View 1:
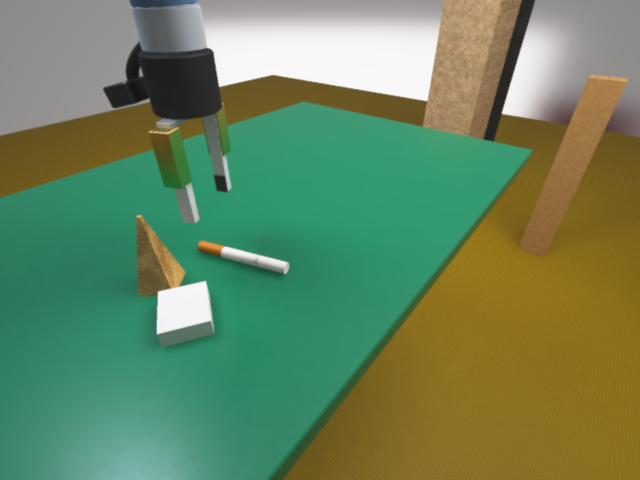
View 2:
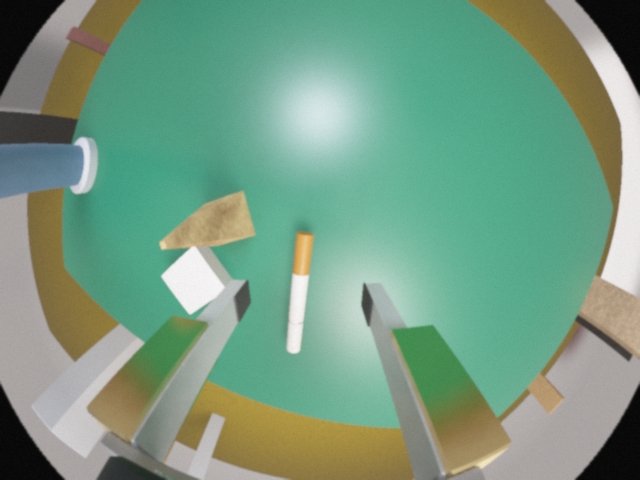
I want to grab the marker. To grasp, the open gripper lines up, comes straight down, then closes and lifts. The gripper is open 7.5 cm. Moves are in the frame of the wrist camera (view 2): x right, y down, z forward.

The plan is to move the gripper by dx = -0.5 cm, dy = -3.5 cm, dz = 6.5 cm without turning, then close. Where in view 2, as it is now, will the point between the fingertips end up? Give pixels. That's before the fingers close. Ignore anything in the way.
(304, 240)

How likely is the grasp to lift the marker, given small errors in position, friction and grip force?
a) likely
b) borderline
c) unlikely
b

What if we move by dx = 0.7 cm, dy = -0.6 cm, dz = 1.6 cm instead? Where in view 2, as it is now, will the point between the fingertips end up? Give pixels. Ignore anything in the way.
(315, 280)

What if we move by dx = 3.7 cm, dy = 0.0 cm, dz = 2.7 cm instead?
(355, 285)
